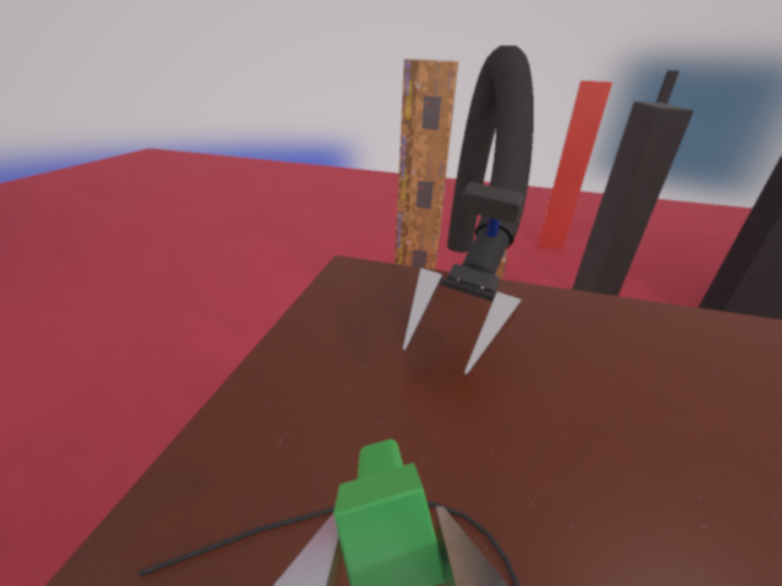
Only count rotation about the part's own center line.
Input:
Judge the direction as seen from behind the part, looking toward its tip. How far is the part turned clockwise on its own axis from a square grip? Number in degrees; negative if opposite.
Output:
-15

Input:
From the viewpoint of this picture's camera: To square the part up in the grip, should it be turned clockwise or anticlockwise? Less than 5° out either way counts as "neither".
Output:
Clockwise
